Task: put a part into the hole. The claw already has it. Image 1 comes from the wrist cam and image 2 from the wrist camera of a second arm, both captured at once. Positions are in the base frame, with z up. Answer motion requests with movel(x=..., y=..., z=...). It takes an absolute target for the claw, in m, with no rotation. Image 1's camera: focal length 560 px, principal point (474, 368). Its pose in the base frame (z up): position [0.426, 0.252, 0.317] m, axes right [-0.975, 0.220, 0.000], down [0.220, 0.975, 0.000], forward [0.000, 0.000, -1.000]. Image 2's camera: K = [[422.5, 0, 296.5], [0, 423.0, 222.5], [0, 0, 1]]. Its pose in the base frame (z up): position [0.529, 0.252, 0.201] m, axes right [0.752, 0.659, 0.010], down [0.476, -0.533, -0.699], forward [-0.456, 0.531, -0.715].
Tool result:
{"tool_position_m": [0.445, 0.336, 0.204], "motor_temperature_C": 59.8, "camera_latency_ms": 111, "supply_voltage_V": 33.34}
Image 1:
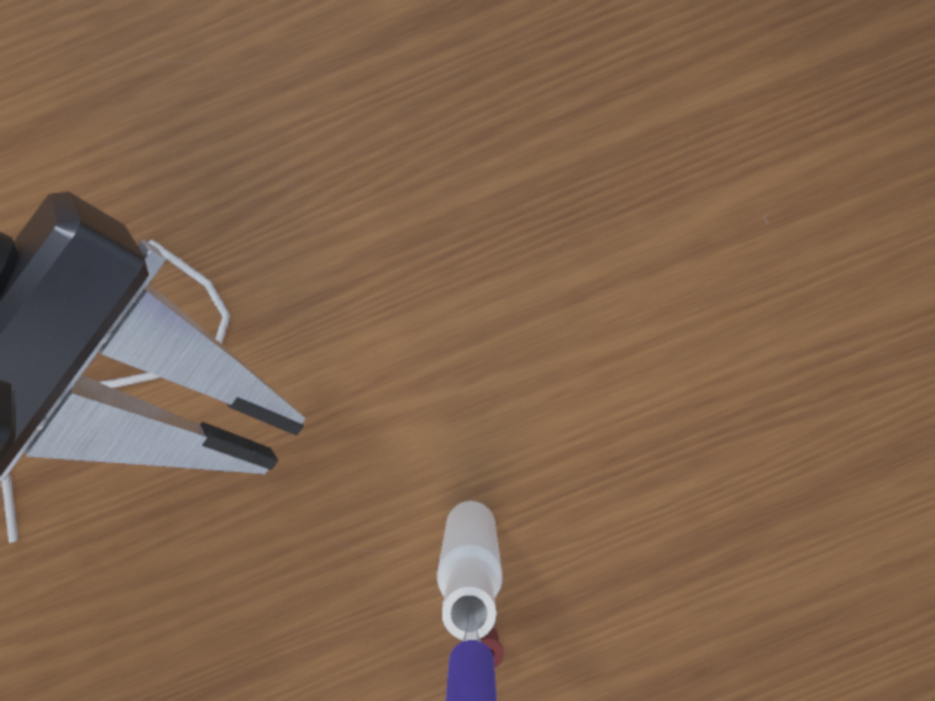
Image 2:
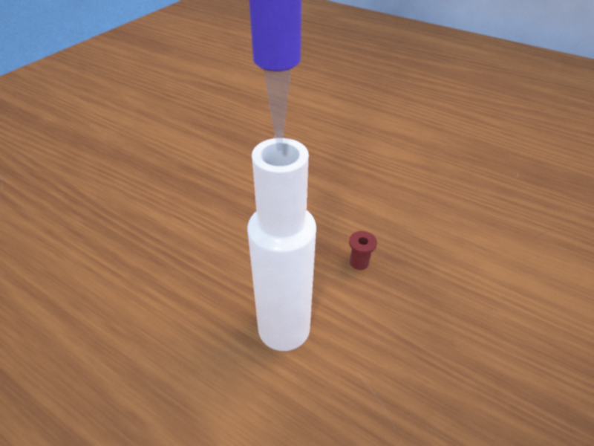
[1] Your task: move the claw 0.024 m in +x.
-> movel(x=0.469, y=0.336, z=0.204)

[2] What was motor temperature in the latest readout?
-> 59.8 C

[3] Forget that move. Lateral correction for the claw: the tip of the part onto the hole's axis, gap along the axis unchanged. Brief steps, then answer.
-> Now at [0.445, 0.336, 0.204]
Move by [0.001, 0.000, 0.000]
x: 0.445 + 0.001 = 0.446
y: 0.336 + 0.000 = 0.336
z: 0.204 + 0.000 = 0.204
Answer: movel(x=0.446, y=0.336, z=0.204)
